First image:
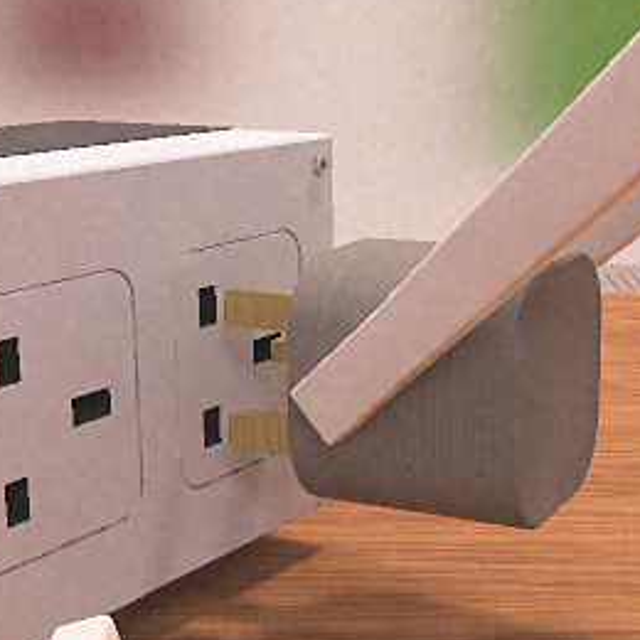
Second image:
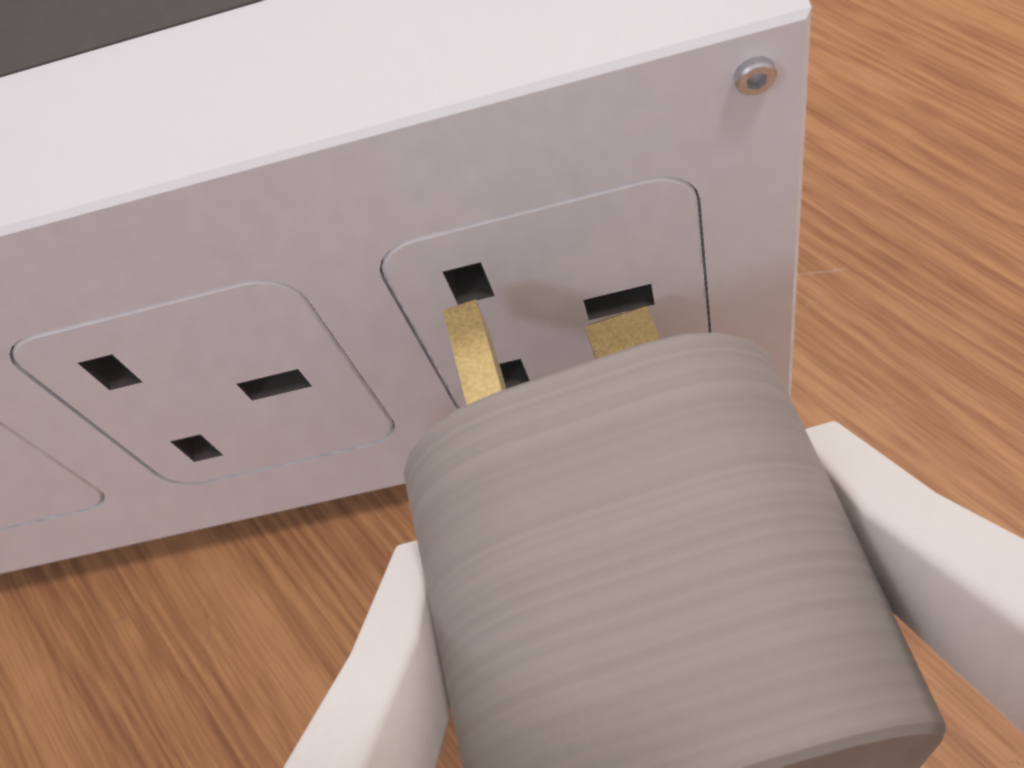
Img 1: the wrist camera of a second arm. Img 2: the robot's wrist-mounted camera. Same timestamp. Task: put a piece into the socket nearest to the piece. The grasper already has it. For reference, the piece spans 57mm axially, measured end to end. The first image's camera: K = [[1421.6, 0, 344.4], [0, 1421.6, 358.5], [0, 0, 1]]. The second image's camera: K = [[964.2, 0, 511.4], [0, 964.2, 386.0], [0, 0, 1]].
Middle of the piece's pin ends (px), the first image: (259, 355)
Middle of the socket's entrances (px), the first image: (242, 356)
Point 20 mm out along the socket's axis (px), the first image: (333, 370)
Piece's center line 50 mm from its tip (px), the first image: (520, 383)
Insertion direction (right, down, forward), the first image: [-0.83, -0.12, 0.54]
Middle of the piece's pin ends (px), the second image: (560, 341)
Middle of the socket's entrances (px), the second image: (562, 316)
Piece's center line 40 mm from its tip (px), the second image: (661, 645)
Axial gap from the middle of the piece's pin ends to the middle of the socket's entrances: 4.3 mm
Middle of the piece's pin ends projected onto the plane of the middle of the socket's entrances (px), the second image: (554, 313)
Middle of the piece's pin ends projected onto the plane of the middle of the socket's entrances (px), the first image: (239, 352)
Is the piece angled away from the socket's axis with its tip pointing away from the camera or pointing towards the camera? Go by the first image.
Towards
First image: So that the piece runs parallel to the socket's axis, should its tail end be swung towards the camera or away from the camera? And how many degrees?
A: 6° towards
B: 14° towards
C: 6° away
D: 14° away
A
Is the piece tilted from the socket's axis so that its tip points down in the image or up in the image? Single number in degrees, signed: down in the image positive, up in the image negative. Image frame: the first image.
2
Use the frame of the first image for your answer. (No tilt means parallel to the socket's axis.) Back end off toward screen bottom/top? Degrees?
Toward screen top, 2°
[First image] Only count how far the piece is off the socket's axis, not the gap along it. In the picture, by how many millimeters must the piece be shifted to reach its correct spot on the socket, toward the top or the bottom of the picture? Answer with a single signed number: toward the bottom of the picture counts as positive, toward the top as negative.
+0.6 mm
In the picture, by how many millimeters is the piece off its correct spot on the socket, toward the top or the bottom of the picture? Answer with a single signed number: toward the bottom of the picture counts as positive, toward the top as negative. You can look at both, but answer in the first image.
-0.6 mm
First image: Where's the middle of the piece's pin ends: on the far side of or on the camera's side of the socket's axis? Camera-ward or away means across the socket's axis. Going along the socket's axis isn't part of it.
Camera's side
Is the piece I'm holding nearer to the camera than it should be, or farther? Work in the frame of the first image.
It's nearer than it should be.
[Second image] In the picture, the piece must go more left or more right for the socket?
More right
